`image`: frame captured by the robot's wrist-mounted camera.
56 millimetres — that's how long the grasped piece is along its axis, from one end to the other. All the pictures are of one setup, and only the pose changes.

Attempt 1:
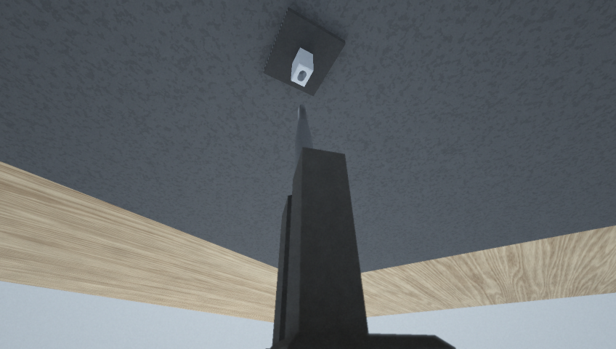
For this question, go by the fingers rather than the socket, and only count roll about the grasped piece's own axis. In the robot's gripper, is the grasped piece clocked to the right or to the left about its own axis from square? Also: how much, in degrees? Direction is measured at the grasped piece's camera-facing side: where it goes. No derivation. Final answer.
right, 3°
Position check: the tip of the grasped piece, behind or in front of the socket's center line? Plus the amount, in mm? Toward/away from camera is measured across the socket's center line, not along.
in front, 1 mm
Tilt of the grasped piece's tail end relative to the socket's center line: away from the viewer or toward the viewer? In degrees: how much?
toward, 5°
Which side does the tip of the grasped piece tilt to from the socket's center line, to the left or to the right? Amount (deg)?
left, 2°

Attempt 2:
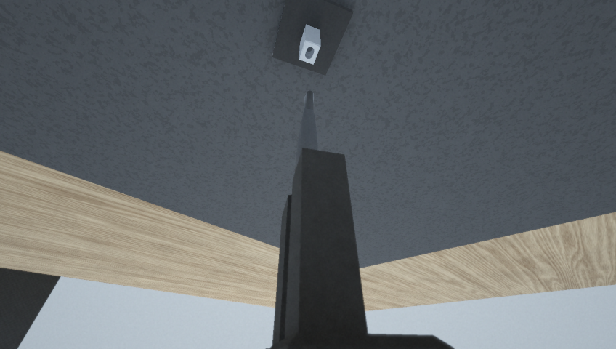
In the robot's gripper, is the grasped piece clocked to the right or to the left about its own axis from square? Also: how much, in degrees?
right, 8°
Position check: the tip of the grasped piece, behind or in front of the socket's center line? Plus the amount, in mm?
0 mm
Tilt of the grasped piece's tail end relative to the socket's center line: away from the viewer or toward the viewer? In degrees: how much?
away, 2°
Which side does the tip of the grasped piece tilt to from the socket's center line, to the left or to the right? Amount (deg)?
right, 1°
